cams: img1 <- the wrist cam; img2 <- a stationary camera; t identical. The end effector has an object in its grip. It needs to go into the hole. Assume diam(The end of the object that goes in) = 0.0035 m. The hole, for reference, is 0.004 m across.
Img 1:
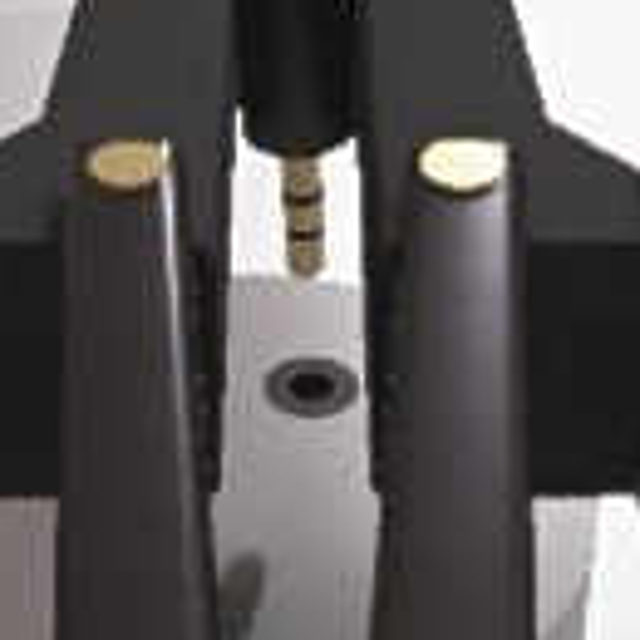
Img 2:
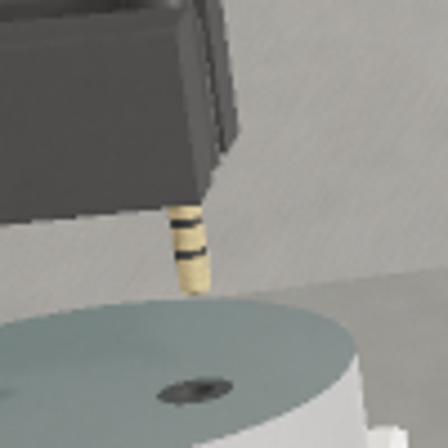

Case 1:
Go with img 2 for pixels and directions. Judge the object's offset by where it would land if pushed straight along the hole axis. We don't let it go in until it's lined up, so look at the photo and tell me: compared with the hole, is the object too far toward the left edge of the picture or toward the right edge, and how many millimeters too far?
Toward the right edge, 2 mm
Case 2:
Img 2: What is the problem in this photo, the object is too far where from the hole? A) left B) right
B
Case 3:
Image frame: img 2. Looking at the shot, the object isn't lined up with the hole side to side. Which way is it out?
Right
